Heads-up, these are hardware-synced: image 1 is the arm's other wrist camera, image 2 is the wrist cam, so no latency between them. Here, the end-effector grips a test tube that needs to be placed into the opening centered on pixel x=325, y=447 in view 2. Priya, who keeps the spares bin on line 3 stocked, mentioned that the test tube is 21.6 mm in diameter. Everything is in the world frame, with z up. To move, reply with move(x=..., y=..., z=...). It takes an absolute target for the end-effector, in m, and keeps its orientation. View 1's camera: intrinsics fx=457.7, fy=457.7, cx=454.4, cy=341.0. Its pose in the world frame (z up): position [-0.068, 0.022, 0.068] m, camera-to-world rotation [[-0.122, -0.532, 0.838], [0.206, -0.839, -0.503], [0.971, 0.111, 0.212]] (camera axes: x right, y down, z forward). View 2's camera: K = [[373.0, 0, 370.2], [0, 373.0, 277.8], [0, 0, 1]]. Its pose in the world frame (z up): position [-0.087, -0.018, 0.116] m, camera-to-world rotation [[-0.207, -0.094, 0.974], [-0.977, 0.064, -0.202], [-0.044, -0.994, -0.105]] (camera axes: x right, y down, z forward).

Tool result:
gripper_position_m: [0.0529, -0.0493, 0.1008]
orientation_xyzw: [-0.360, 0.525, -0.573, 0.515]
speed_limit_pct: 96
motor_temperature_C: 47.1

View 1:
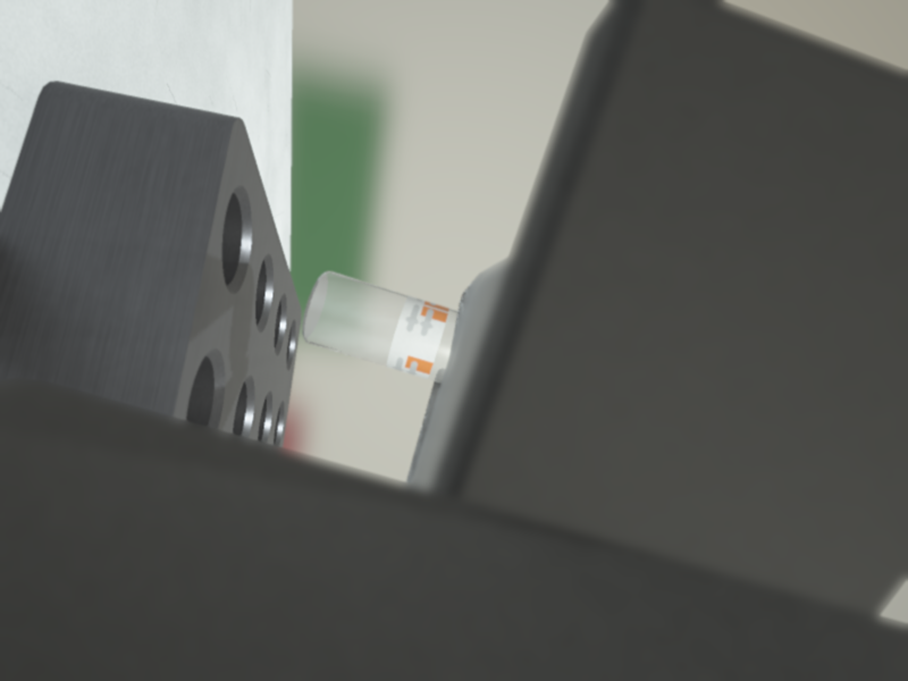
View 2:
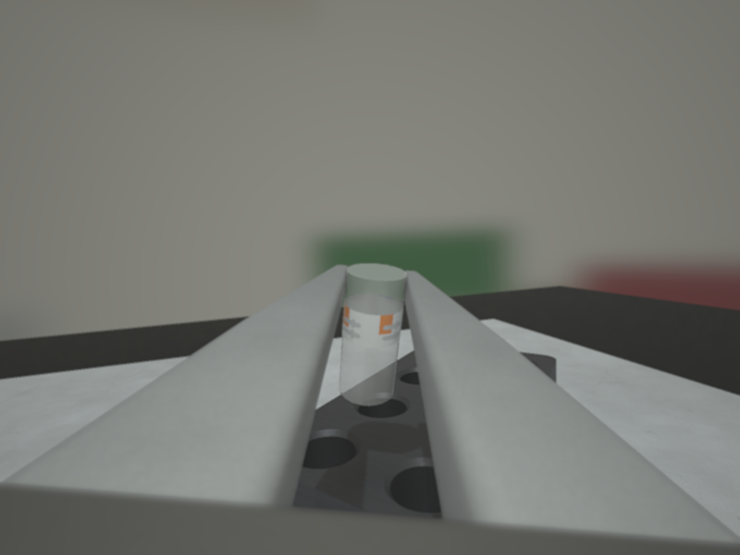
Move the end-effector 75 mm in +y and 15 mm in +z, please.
move(x=0.0529, y=0.0257, z=0.1158)
